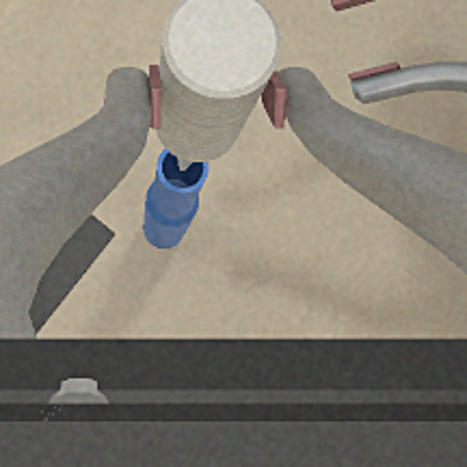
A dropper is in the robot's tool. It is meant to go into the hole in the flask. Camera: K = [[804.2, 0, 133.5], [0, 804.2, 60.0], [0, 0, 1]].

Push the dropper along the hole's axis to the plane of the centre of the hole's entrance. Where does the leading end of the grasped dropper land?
(182, 167)
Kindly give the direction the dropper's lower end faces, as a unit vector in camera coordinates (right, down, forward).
[0.00, 0.31, 0.95]
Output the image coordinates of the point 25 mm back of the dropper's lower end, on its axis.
(188, 148)
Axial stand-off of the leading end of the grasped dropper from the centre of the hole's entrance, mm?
Unclear from nearly end-on: about 0 to 16 mm. A look from the side would settle it.
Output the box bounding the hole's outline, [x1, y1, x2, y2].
[161, 146, 203, 187]
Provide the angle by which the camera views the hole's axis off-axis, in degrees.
11
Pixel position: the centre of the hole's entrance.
(182, 167)
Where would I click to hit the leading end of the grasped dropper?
(182, 167)
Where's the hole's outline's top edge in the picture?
(182, 146)
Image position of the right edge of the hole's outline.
(203, 167)
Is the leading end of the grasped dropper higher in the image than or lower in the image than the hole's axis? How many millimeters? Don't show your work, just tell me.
0.0 mm
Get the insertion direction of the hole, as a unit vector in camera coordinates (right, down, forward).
[0.00, 0.31, 0.95]
